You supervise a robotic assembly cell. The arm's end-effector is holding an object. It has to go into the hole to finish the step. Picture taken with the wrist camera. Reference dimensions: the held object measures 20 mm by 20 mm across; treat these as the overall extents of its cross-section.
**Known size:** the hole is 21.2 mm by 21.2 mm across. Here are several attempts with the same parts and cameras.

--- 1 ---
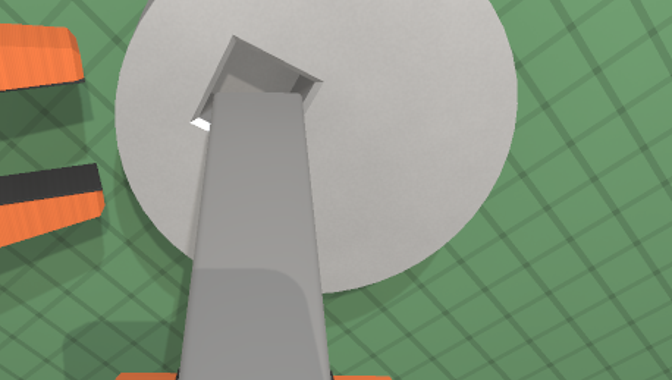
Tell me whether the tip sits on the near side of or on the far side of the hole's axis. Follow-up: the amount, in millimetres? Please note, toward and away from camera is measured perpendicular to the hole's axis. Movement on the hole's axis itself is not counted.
far side, 2.5 mm
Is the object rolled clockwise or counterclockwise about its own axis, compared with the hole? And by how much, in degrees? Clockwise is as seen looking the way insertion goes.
counterclockwise, 27 degrees
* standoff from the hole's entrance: 11.8 mm

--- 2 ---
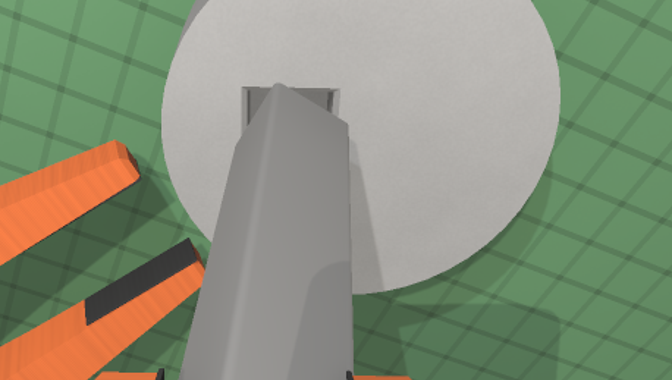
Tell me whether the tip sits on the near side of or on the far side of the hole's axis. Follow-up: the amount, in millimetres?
near side, 5.8 mm
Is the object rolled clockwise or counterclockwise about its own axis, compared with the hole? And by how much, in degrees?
clockwise, 29 degrees
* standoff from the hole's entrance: 14.3 mm

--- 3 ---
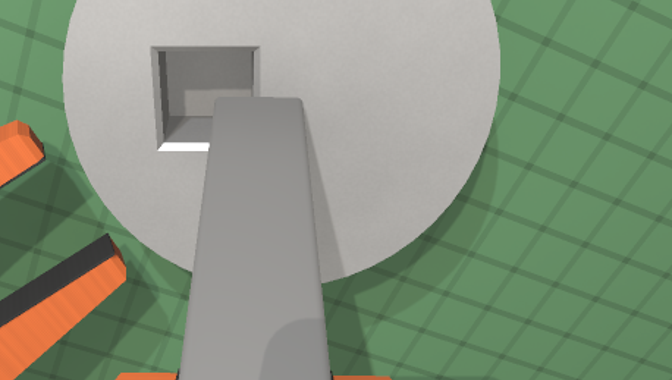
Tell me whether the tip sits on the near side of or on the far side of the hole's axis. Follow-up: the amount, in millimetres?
far side, 8.4 mm
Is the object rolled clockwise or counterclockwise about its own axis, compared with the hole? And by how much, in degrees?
0 degrees
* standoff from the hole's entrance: 1.3 mm

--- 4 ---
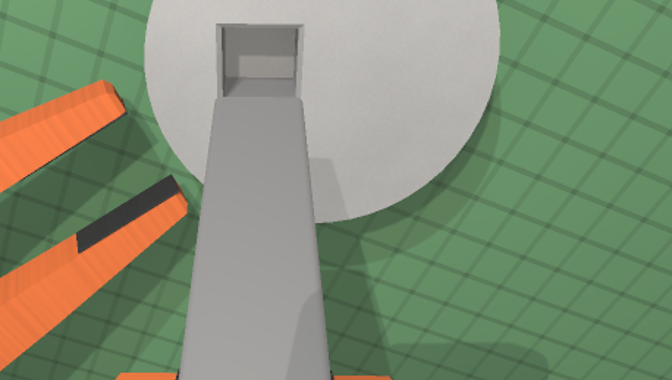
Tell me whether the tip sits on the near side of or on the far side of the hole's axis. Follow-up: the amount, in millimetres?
near side, 0.2 mm
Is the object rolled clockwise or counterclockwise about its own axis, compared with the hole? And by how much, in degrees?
0 degrees
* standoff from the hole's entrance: 44.8 mm

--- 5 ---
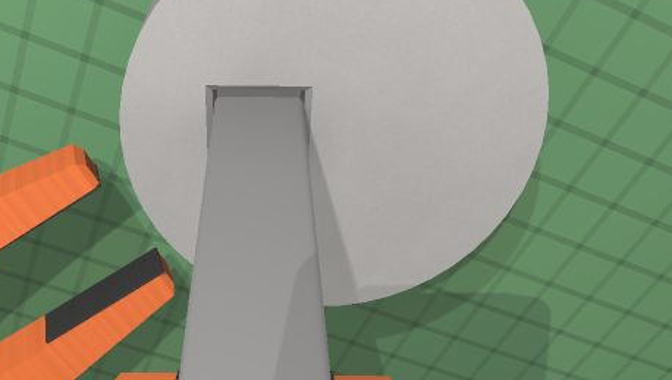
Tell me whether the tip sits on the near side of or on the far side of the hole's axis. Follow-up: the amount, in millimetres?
0.0 mm
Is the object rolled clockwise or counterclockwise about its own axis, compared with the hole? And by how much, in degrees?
0 degrees
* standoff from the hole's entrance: 1.2 mm

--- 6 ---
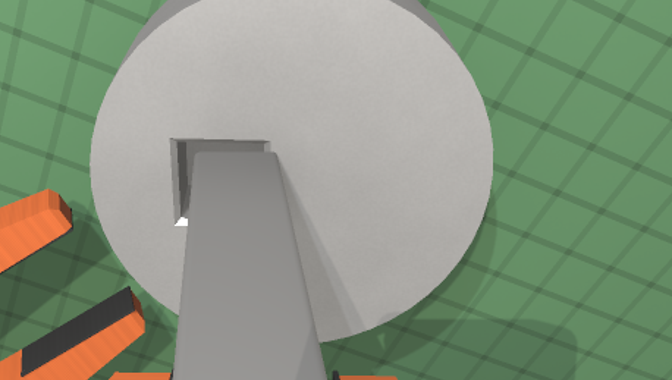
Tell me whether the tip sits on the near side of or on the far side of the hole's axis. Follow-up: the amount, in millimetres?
near side, 0.6 mm
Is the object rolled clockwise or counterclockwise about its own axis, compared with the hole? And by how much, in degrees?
0 degrees
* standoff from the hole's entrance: 3.7 mm

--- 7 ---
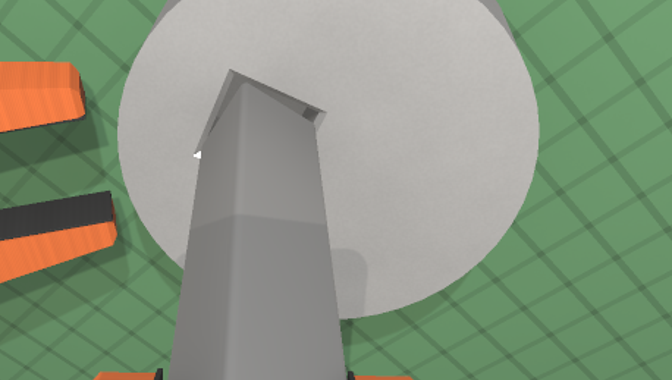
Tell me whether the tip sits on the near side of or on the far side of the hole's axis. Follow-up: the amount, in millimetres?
far side, 0.1 mm
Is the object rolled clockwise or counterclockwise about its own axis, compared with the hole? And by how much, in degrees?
clockwise, 9 degrees
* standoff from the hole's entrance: 1.5 mm

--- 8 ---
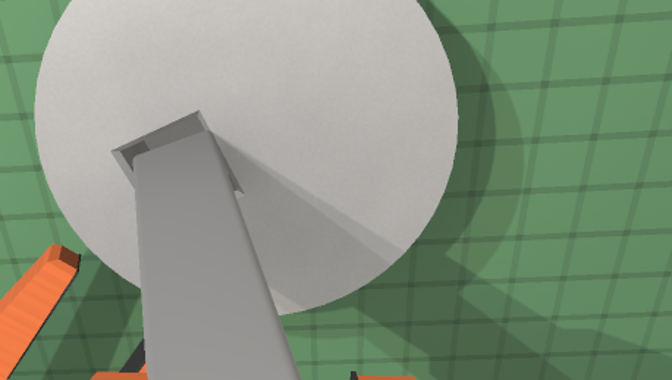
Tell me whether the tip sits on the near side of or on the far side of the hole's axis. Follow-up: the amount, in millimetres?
far side, 0.1 mm
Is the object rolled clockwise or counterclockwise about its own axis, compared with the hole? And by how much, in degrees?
clockwise, 9 degrees
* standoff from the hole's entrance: 2.4 mm
